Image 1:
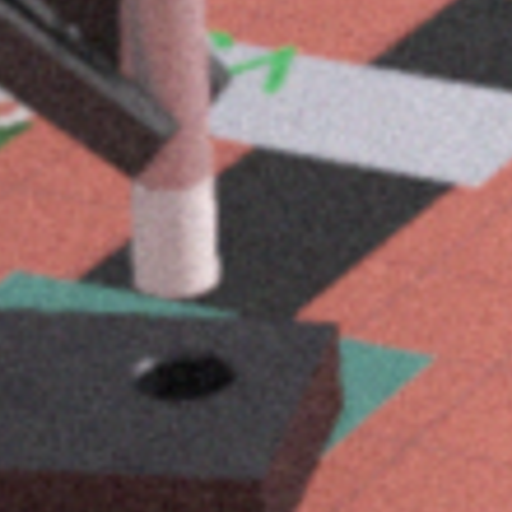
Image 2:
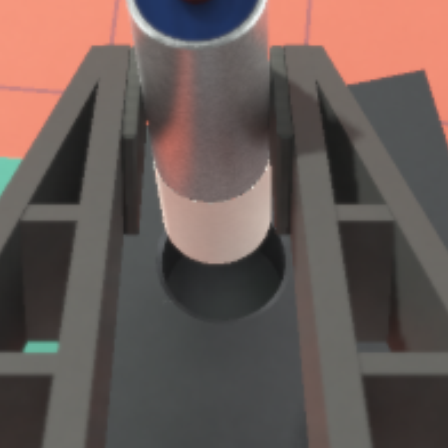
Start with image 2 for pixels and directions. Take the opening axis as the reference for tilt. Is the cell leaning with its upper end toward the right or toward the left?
Its upper end is leaning toward the left.

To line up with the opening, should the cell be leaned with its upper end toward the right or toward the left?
Its upper end should be leaned toward the right.

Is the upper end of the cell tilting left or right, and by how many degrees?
Left, 2 degrees

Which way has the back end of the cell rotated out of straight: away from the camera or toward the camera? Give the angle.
Away from the camera, 2°

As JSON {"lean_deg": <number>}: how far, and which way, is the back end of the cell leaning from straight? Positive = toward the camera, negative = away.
{"lean_deg": -2}
